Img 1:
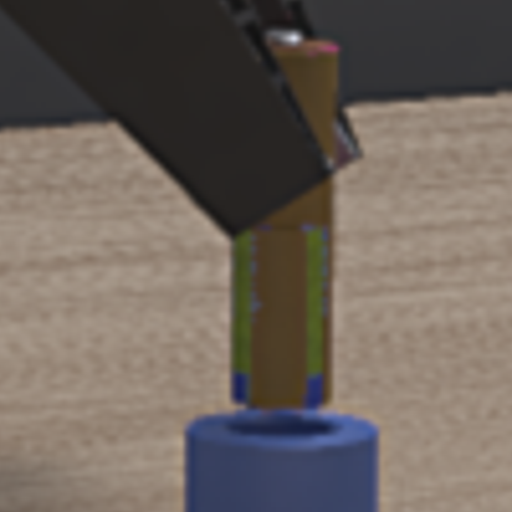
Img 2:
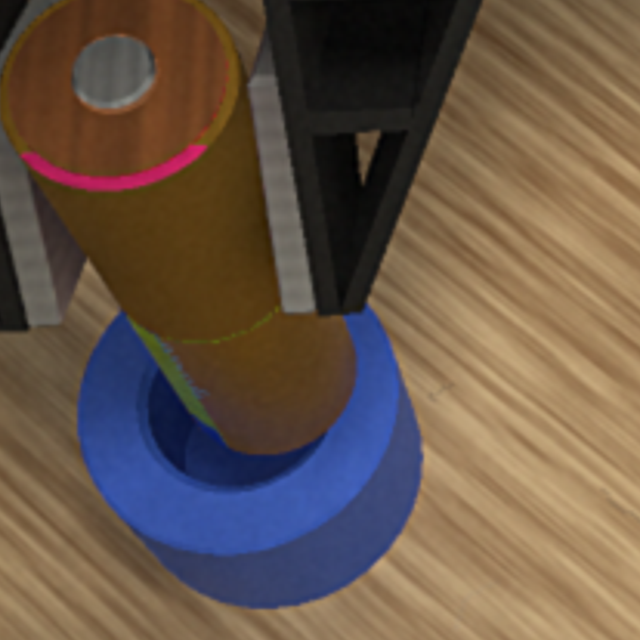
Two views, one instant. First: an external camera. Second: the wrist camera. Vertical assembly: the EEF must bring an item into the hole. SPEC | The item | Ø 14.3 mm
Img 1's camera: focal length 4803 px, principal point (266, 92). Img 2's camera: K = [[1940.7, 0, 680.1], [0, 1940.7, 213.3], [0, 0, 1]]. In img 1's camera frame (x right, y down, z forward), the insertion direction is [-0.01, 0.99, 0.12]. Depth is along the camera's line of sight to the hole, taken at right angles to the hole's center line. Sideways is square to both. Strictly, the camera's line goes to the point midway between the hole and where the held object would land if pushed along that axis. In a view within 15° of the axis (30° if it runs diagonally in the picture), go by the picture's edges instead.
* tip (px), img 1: (280, 403)
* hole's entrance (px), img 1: (282, 426)
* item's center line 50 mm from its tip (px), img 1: (285, 44)
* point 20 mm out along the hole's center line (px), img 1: (284, 282)
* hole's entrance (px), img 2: (237, 396)
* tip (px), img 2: (271, 373)
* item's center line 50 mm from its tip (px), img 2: (117, 79)
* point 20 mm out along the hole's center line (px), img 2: (184, 305)
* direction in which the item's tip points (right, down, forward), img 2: [-0.01, 0.42, 0.91]
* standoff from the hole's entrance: 2.6 mm
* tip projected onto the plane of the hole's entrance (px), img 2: (276, 384)
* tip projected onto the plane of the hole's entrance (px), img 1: (280, 421)
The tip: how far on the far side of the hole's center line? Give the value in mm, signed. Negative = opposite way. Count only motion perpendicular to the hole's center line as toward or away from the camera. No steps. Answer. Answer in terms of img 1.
3.4
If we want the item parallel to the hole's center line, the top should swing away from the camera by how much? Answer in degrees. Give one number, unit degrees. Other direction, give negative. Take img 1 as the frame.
0
